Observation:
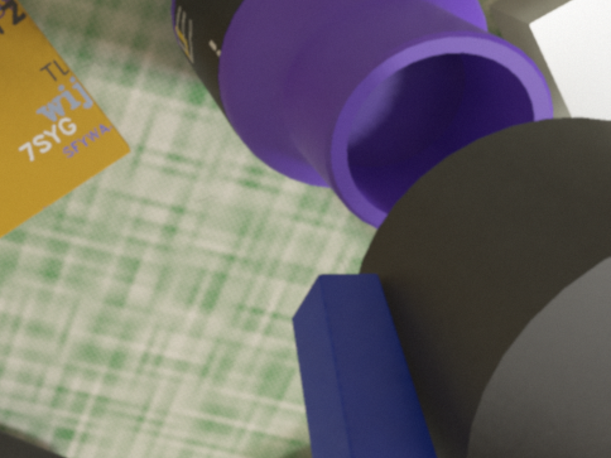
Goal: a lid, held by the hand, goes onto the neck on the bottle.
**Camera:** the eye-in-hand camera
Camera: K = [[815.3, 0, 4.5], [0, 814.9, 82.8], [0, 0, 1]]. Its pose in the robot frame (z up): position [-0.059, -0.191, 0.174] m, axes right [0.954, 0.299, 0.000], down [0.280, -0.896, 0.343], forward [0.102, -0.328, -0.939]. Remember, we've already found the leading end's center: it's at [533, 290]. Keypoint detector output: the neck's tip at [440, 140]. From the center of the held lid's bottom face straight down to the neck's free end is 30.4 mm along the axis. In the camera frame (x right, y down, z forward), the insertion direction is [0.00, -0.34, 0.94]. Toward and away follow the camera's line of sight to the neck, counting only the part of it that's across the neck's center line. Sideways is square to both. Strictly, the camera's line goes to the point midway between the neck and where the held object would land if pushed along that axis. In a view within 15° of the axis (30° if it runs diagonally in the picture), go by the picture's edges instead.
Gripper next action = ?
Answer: Swing the lid's tail end 4° down in the image, pivoting on its leading end. Shift the lid 5.6 mm up in the image and 2.4 mm away from the camera. Then slide it straight on.

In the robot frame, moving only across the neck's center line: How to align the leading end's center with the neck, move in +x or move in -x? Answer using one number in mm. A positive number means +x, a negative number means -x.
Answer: 4.4

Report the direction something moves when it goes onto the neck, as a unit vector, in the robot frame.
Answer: [0.00, 0.00, -1.00]

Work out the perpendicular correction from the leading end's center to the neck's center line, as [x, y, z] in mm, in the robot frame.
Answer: [4.4, 4.3, 0.0]

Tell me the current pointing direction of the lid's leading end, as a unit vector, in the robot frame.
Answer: [-0.02, -0.07, -1.00]
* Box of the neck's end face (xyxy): [331, 37, 550, 234]
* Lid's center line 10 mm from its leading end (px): [607, 350]
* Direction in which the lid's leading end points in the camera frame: [-0.04, -0.29, 0.96]
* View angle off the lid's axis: 45°
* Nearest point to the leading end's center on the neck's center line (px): [594, 266]
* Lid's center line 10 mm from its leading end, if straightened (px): [602, 355]
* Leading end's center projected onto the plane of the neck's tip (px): [396, 159]
